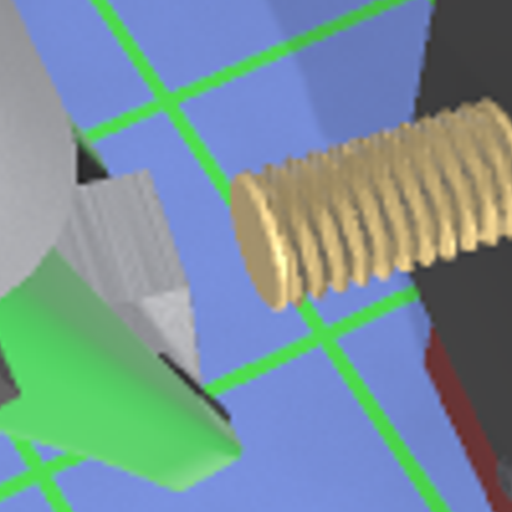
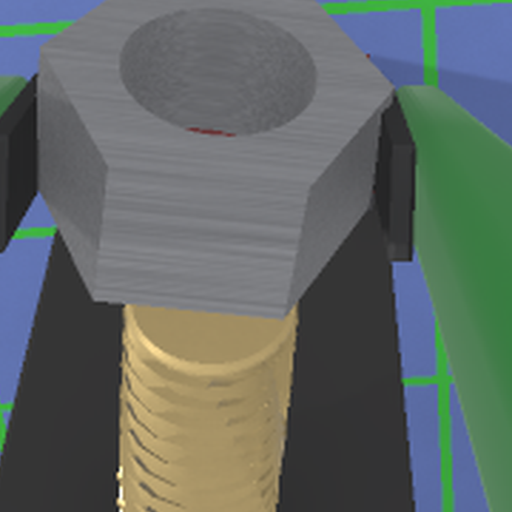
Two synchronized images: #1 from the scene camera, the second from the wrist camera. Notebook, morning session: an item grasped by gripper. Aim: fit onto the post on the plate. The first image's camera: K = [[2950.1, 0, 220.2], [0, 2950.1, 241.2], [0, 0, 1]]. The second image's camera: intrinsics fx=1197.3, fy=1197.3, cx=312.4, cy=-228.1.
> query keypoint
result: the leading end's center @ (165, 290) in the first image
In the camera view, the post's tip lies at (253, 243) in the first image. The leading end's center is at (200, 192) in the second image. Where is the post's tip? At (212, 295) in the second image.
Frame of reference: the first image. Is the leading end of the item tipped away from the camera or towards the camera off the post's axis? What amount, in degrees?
towards, 2°
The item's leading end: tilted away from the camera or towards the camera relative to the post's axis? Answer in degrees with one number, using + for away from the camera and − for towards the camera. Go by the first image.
-2
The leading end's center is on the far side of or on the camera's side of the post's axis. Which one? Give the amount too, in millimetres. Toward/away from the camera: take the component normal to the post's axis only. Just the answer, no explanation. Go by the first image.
far side, 0.4 mm
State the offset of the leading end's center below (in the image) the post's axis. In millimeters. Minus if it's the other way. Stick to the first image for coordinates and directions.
2.5
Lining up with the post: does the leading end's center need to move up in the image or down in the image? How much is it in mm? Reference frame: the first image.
up, 2.5 mm
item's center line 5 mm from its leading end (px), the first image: (129, 299)
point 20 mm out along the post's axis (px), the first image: (113, 286)
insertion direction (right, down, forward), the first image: [0.93, -0.28, 0.22]
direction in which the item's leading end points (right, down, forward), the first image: [0.96, -0.23, 0.19]
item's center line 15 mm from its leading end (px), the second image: (217, 82)
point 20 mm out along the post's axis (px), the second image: (221, 155)
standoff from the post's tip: 13.3 mm
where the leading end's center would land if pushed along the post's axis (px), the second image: (195, 283)
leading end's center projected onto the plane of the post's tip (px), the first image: (258, 262)
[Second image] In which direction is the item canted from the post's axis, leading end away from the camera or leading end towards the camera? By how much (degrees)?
0°
